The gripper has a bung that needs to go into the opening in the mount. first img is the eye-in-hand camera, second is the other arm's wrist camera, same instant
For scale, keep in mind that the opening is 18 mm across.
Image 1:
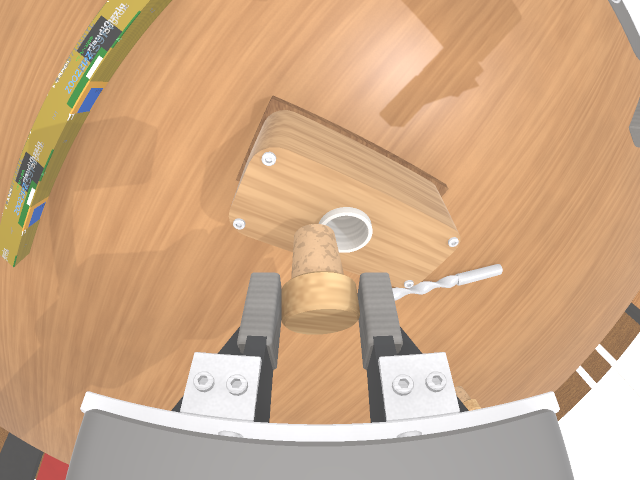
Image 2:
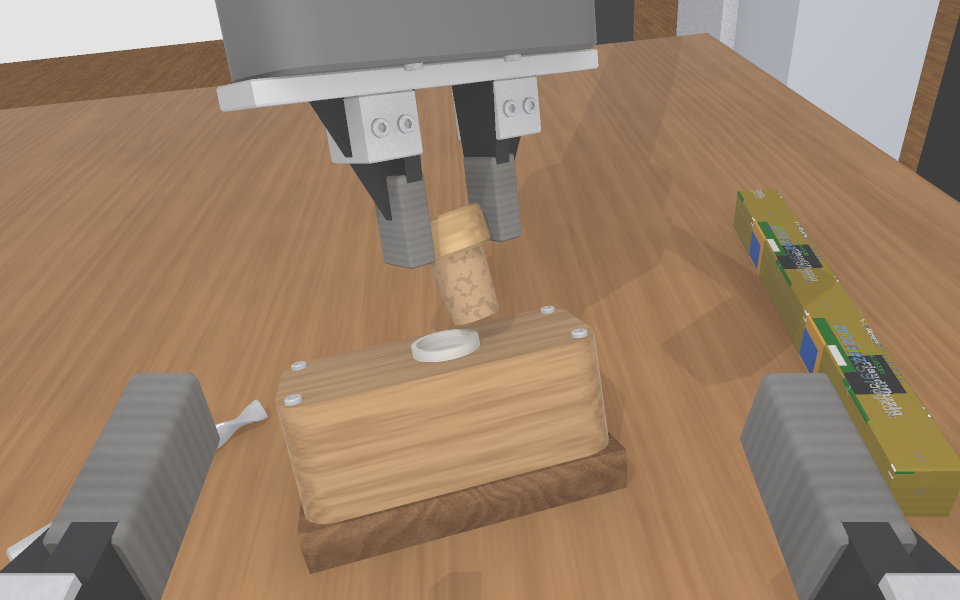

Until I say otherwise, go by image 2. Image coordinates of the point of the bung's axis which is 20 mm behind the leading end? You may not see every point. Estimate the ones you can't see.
(455, 256)

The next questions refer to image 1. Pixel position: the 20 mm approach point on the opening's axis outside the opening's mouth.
(349, 273)

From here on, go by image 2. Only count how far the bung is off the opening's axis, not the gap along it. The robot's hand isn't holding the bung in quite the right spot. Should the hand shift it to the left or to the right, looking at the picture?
It should shift it to the left.

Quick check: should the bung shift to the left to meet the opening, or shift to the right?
It should shift to the left.

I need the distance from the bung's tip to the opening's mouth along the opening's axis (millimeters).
4 mm

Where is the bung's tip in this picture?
(476, 316)

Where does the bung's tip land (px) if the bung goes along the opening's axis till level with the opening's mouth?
(479, 329)

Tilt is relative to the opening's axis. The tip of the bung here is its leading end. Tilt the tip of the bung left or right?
Left

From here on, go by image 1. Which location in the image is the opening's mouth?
(345, 233)

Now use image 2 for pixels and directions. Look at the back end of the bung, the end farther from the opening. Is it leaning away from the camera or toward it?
Away

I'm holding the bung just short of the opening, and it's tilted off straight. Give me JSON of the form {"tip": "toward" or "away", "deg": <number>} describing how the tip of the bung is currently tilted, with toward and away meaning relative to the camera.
{"tip": "toward", "deg": 7}

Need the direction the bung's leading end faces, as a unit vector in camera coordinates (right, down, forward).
[0.33, 0.93, 0.13]

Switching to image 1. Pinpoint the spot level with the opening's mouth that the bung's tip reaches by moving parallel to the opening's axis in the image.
(314, 228)

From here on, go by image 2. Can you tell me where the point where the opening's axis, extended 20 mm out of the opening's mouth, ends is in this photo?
(432, 277)

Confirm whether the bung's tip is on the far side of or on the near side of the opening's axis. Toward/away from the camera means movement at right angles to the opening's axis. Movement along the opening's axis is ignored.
far side

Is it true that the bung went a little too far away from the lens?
Yes

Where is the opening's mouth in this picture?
(444, 340)

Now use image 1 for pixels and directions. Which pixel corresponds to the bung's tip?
(314, 236)

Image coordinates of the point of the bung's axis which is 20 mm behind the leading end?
(318, 284)

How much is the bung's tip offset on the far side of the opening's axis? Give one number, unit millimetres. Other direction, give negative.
-3
